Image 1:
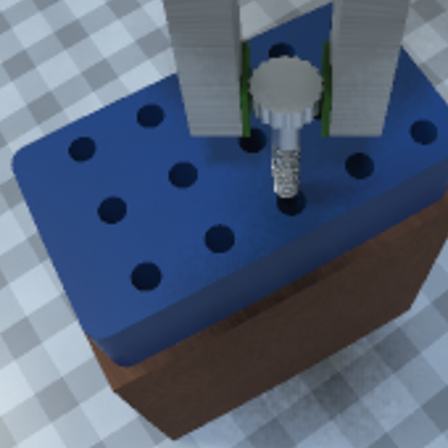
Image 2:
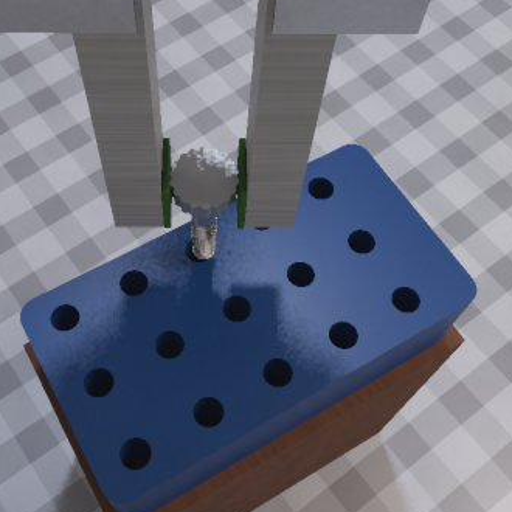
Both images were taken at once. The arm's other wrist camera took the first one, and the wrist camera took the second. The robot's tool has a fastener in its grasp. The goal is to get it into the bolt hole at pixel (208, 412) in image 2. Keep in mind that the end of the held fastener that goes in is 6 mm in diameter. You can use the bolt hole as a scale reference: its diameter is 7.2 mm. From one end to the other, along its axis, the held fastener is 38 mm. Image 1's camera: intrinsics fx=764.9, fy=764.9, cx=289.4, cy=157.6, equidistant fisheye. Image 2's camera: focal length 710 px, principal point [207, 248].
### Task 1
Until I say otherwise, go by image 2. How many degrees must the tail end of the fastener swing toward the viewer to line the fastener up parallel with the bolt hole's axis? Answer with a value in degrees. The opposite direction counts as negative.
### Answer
-5
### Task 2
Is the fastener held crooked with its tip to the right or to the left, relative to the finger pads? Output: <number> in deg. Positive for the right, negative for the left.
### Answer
0
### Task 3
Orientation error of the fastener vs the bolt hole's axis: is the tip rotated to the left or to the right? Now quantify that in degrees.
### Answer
0 deg
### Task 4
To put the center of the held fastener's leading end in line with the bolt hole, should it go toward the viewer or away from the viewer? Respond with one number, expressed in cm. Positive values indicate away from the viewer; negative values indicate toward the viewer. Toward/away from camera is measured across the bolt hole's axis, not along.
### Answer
-4.08
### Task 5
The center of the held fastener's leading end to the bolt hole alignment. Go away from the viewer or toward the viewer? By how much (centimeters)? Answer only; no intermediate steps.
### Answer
Toward, 4.08 cm
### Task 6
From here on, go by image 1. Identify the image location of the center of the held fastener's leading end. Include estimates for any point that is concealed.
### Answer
[286, 187]
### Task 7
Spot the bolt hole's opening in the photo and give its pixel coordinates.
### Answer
[281, 53]
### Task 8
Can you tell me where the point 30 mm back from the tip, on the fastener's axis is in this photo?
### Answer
[286, 110]
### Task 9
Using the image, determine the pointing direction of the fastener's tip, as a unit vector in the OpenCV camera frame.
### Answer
[0.00, 0.54, 0.84]
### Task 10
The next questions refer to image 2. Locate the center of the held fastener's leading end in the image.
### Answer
[203, 249]
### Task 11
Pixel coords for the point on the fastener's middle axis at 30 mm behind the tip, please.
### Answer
[204, 195]
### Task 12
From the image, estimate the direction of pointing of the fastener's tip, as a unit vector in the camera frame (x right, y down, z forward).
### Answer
[-0.01, 0.38, 0.92]
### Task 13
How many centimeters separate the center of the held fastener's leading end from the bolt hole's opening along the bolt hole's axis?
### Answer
0.40 cm
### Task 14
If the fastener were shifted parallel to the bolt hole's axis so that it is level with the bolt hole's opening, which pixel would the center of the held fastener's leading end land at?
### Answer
[203, 256]
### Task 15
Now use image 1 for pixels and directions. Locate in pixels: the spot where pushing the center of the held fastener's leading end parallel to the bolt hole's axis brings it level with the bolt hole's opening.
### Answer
[286, 194]
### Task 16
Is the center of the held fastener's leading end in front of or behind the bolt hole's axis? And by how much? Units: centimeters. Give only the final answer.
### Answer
In front, 4.08 cm
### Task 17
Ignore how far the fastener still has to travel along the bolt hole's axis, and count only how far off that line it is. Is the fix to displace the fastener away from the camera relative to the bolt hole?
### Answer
Yes
